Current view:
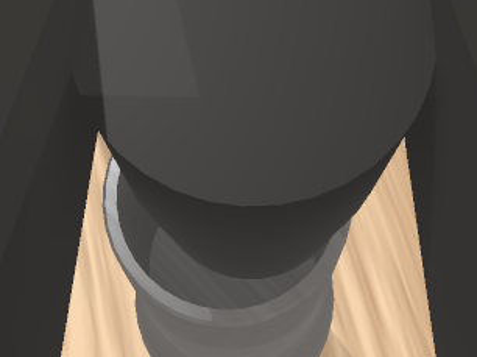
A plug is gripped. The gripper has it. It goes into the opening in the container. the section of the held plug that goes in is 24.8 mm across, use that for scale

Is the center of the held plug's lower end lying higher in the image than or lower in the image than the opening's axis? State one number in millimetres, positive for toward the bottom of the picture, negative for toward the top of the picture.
0.2

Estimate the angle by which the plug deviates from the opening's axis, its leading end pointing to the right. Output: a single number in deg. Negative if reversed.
0

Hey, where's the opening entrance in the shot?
(227, 190)

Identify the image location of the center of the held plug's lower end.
(249, 180)

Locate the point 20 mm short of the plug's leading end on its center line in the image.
(250, 119)

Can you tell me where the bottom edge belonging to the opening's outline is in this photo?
(227, 309)

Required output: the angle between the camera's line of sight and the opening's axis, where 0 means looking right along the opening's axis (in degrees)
15

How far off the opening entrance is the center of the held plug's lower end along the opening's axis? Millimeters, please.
4.6 mm

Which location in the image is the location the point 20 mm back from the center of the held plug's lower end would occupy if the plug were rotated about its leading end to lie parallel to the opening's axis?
(250, 119)

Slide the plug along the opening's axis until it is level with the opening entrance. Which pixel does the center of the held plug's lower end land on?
(249, 191)

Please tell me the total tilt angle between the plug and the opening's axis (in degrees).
0
